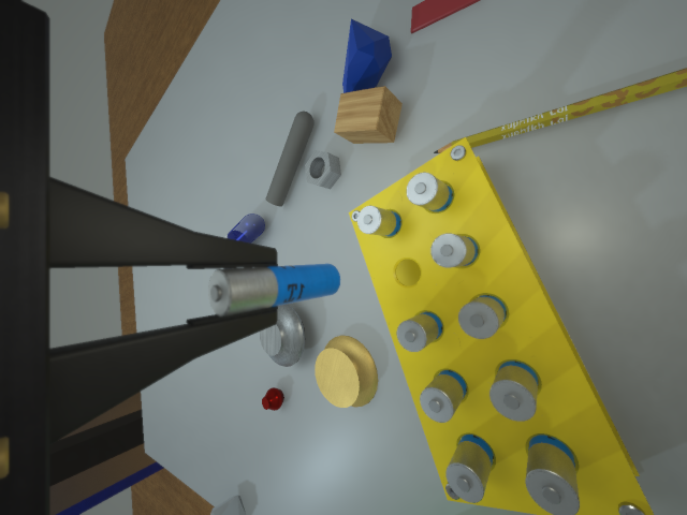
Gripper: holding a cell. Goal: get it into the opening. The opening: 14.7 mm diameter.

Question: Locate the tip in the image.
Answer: [328, 279]
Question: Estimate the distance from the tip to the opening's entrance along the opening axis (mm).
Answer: 44.2
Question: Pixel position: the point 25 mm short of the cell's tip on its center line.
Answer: [284, 284]
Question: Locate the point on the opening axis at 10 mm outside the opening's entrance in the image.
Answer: [398, 273]
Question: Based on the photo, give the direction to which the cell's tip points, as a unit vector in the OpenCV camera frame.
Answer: [0.62, -0.02, 0.79]
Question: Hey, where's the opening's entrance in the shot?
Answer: [407, 272]
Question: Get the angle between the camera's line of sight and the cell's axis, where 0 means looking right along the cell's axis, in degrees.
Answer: 42
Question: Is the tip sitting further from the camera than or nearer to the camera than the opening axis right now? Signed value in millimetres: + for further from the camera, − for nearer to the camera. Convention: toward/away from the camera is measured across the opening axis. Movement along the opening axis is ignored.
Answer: 17.6
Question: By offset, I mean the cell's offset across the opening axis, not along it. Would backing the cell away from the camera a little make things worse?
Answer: Yes
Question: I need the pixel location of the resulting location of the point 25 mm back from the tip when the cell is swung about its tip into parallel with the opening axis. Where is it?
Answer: [284, 284]
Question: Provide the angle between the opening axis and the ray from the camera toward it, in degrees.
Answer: 25
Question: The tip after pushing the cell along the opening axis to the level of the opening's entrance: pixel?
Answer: [378, 274]
